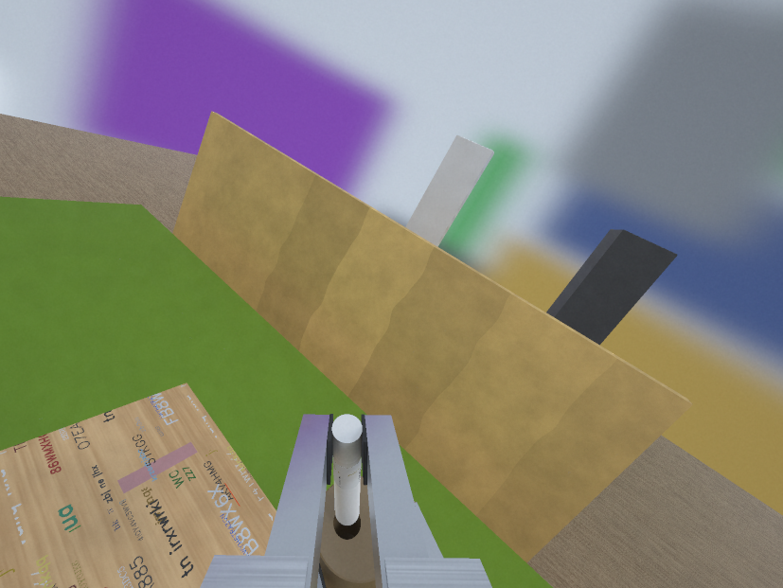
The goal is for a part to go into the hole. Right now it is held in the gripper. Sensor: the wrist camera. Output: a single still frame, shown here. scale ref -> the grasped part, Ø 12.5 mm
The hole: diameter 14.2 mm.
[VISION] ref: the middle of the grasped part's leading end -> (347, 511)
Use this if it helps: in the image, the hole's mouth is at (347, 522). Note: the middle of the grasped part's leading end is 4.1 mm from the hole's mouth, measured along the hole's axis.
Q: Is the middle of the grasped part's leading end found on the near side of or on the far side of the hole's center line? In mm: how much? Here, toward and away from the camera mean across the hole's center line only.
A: Far side, 3.0 mm
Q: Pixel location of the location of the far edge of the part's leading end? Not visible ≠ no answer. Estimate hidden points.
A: (347, 499)
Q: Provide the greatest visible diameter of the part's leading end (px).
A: 25 px
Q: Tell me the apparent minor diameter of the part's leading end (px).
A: 22 px
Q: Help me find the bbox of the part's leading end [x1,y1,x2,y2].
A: [336, 499, 358, 524]
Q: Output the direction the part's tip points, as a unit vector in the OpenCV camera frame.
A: [0.00, 0.87, 0.50]
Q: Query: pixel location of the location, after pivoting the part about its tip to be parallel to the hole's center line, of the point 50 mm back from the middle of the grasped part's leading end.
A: (347, 457)
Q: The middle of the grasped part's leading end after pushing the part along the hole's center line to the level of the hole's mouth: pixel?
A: (347, 515)
